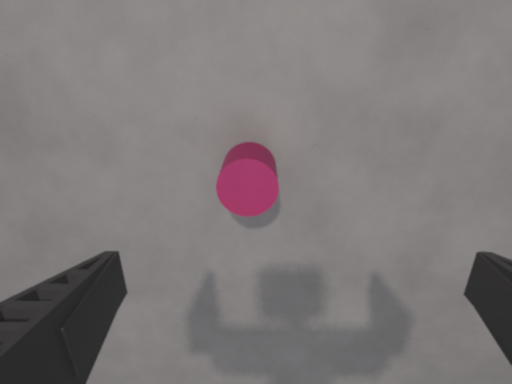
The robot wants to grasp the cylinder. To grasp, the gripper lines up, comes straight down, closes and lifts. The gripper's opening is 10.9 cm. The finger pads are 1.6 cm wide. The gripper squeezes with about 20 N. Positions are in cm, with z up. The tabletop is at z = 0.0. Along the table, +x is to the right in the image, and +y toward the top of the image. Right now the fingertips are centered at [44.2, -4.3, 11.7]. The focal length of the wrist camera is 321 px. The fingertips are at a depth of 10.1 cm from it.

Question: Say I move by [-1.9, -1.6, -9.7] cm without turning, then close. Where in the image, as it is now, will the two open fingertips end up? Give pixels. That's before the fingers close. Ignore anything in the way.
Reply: [159, 194] and [336, 194]

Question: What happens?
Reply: It's held firmly, and lifts cleanly.

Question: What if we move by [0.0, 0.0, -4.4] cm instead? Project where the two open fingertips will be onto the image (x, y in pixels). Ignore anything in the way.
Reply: [162, 210] and [410, 209]

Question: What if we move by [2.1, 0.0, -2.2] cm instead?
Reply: [201, 236] and [491, 236]
